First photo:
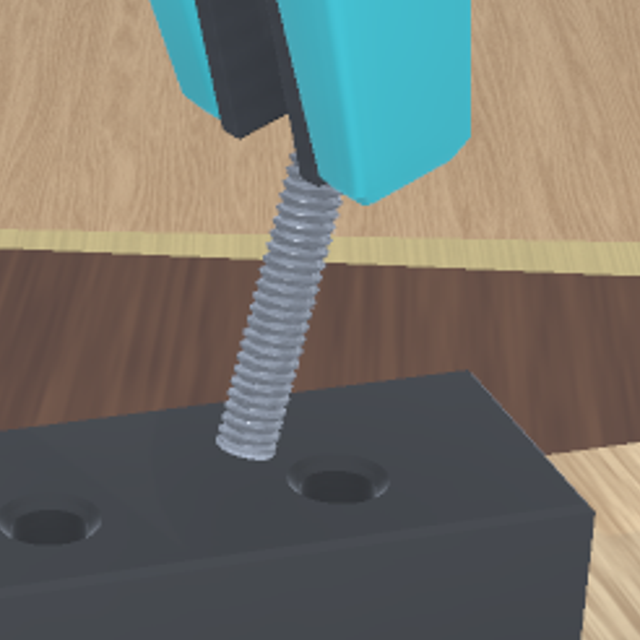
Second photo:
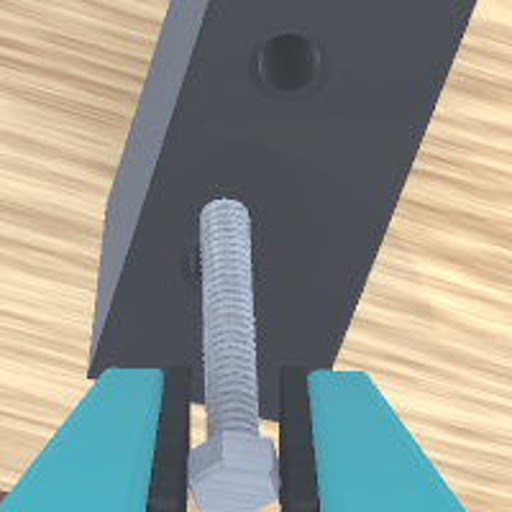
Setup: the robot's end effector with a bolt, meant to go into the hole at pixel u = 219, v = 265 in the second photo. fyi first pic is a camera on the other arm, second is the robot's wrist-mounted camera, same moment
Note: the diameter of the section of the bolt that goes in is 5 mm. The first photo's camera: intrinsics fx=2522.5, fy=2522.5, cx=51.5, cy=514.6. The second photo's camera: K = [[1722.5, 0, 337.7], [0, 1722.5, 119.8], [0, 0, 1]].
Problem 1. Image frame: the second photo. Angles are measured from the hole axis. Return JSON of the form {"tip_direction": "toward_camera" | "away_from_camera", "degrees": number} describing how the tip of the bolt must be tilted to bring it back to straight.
{"tip_direction": "away_from_camera", "degrees": 16}
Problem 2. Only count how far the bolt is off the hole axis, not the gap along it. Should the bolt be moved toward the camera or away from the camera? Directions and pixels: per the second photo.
away from the camera
